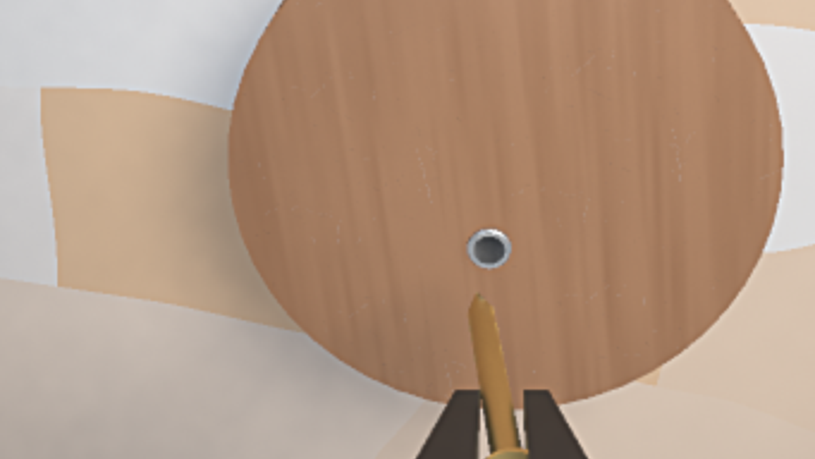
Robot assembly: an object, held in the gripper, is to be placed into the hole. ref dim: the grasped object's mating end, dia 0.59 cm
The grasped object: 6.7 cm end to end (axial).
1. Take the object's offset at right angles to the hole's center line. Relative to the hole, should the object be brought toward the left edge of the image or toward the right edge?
It should be brought toward the right edge.
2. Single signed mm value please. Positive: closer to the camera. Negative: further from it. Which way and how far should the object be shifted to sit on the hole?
1.6
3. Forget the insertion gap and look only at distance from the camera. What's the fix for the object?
Move it toward the camera.
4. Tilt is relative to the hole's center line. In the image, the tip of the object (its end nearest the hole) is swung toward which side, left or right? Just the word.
left
